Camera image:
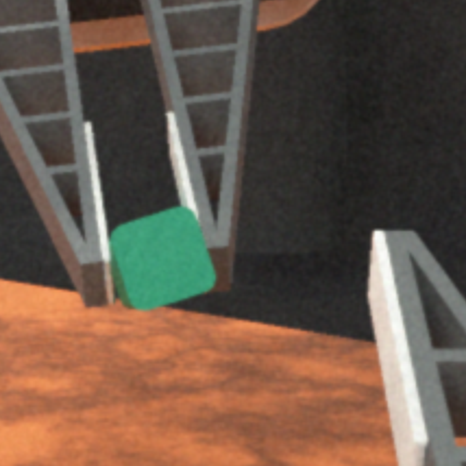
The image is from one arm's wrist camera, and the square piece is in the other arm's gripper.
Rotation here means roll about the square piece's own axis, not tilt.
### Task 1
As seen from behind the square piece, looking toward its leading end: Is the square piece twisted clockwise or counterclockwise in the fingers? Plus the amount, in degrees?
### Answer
clockwise, 11°
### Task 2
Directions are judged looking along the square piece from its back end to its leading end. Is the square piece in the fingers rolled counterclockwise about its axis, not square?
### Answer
no
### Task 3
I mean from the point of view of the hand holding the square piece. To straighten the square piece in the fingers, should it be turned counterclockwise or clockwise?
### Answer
counterclockwise
